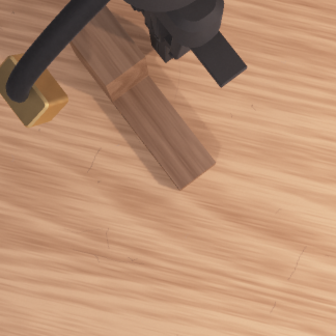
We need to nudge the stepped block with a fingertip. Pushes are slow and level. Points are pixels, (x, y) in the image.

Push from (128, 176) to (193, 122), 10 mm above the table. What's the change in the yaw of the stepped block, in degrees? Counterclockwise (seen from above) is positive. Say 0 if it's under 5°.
33
